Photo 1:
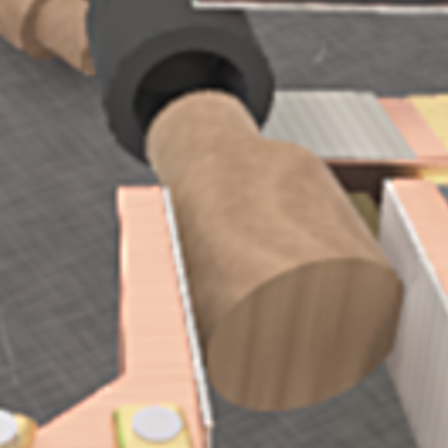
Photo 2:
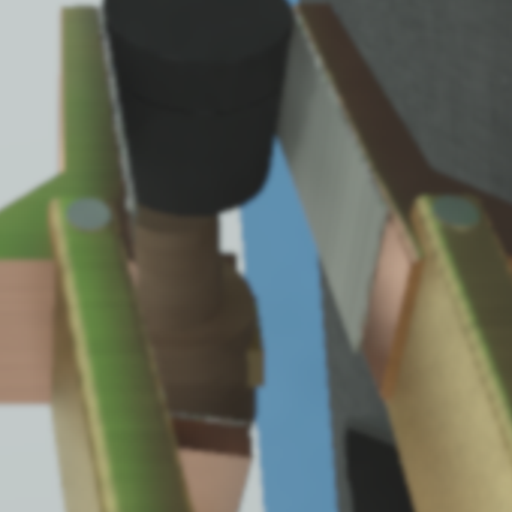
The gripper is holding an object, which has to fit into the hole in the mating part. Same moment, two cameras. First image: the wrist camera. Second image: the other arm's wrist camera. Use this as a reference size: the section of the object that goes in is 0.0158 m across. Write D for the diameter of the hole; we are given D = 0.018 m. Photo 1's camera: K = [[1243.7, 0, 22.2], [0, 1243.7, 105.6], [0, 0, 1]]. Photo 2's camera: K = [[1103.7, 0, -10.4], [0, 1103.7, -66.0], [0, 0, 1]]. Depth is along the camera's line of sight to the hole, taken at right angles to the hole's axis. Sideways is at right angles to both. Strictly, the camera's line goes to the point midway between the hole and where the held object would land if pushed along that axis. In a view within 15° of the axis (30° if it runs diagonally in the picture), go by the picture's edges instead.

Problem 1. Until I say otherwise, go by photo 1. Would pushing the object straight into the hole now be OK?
No. Swing the object's tail end 6 deg left and 9 deg toward the camera, pivoting on its leading end. Shift the object 0.8 mm right and 1.4 mm away from the camera. Then push it straight in.
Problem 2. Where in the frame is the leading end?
(196, 134)
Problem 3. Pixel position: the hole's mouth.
(190, 100)
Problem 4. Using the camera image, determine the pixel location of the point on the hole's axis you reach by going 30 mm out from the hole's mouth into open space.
(231, 213)
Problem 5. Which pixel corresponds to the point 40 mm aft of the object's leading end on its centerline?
(306, 332)
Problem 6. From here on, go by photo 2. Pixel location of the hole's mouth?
(182, 155)
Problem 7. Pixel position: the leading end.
(169, 204)
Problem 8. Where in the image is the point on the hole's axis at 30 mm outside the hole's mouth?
(168, 291)
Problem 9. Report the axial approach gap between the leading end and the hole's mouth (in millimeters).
11.4 mm
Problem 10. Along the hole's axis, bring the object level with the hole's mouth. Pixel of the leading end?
(174, 150)
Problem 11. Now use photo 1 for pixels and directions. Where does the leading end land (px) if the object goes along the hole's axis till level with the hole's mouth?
(183, 95)
